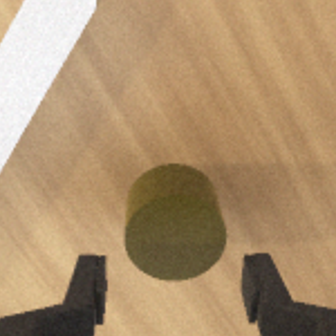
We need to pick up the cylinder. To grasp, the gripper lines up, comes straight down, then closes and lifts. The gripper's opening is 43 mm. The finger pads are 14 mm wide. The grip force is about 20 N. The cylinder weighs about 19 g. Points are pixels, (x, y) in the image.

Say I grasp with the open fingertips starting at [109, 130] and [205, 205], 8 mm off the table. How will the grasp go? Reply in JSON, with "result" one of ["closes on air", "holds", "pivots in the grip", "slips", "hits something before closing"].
{"result": "hits something before closing"}
